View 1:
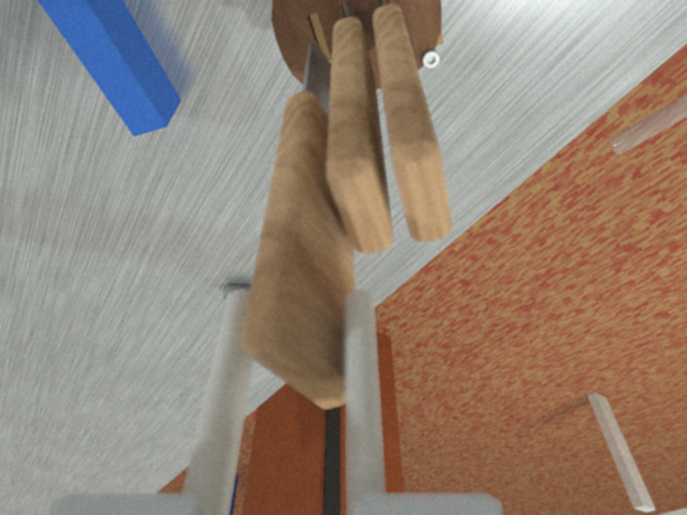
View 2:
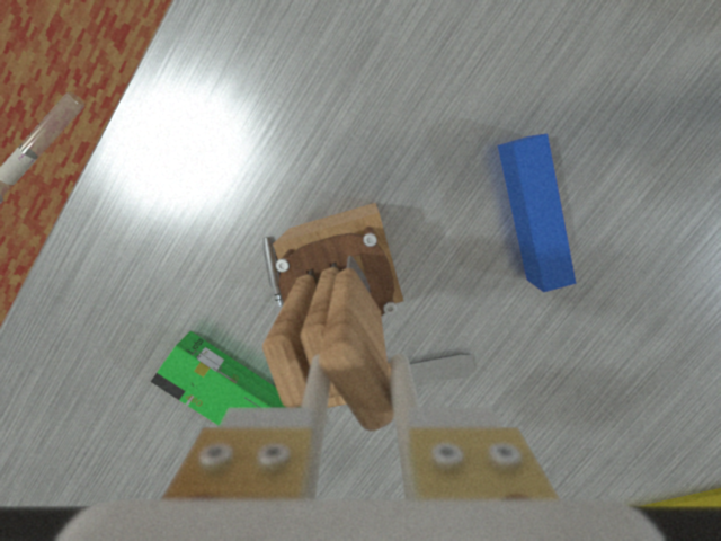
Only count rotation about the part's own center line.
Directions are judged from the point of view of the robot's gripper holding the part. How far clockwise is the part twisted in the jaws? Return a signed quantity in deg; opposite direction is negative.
-32
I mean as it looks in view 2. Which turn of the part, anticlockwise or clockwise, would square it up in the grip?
clockwise
